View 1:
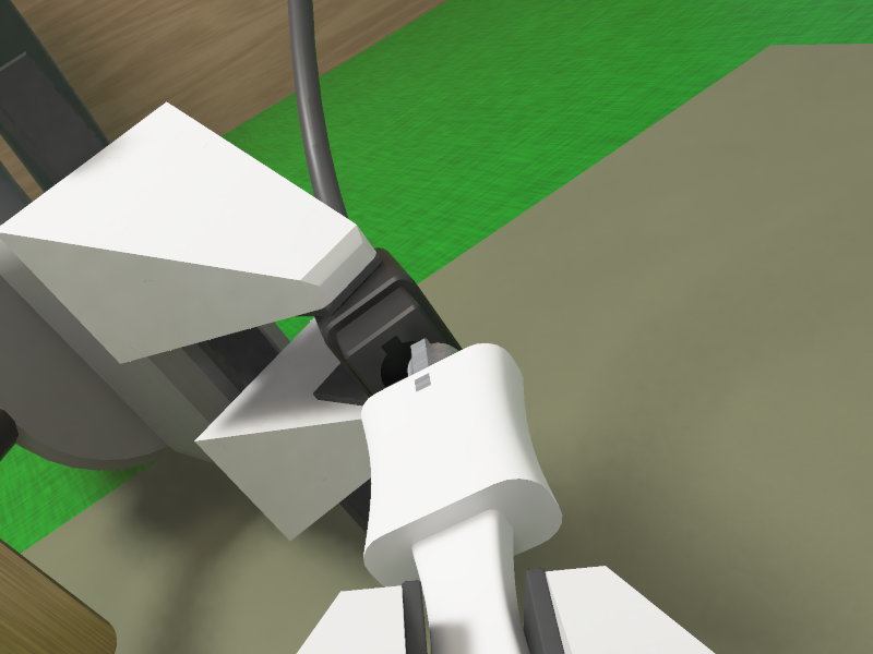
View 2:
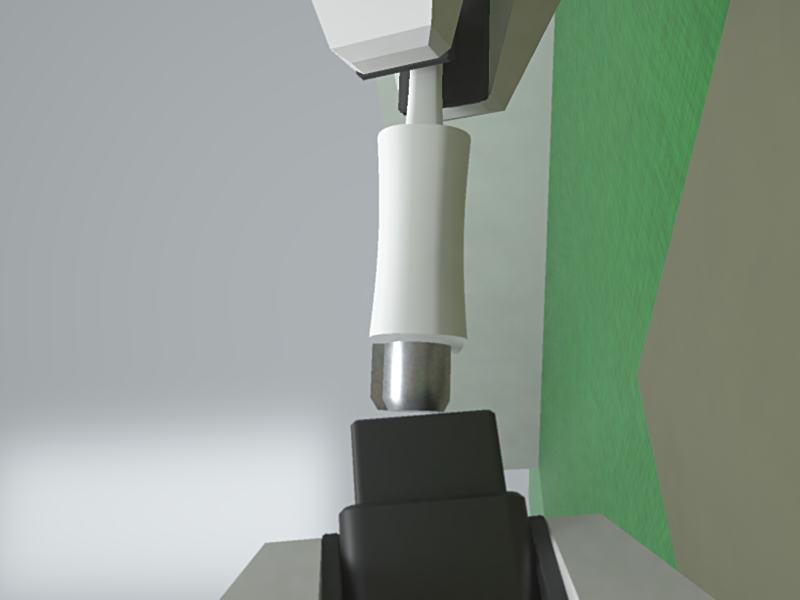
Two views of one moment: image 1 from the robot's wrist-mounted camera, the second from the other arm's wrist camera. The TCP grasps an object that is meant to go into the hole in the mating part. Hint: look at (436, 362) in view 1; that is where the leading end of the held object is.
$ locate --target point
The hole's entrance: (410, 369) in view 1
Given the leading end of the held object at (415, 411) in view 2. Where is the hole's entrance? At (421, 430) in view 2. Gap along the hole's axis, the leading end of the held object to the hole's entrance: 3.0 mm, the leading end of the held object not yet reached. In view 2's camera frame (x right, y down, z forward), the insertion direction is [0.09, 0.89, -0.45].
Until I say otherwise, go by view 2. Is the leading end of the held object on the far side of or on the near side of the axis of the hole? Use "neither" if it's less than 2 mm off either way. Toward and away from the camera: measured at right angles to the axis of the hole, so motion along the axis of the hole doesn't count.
far side
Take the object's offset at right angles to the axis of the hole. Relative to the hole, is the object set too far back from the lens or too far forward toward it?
Too far back from the lens, 3.1 mm.
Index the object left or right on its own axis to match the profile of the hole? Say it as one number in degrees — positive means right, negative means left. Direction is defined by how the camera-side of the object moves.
1
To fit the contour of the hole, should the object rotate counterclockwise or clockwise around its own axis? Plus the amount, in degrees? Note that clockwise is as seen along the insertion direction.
counterclockwise, 1°
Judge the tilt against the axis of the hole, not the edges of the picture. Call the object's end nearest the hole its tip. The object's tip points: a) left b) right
a
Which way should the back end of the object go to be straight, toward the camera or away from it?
Away from the camera, by 16°.
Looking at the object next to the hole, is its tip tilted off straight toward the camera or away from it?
Its tip is tilted off away from the camera.
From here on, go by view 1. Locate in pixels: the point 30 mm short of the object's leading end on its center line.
(465, 558)
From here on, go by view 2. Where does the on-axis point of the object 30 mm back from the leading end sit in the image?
(423, 140)
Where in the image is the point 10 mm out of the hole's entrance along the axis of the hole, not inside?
(411, 338)
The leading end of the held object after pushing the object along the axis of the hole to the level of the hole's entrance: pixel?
(418, 439)
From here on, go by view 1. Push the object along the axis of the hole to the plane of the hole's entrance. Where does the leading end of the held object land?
(430, 354)
